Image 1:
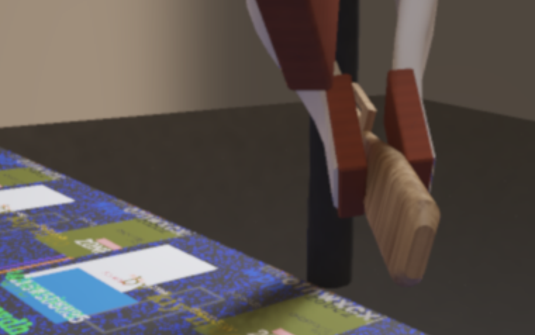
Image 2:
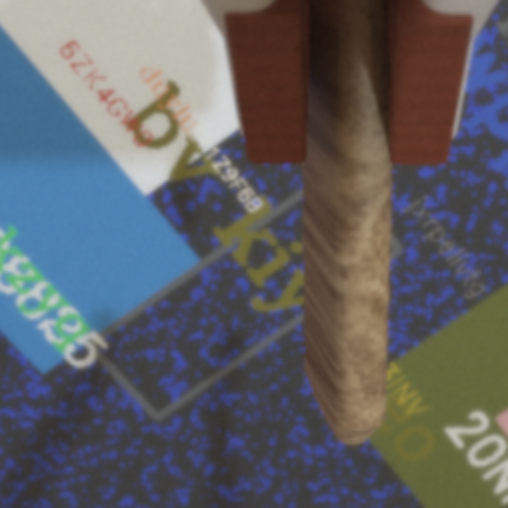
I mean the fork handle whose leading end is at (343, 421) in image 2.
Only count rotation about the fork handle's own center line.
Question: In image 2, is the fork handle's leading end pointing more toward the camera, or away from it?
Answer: Away
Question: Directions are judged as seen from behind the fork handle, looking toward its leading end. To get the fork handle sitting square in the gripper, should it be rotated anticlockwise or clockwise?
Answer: Clockwise
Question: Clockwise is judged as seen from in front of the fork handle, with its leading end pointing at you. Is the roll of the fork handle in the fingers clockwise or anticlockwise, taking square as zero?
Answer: Clockwise
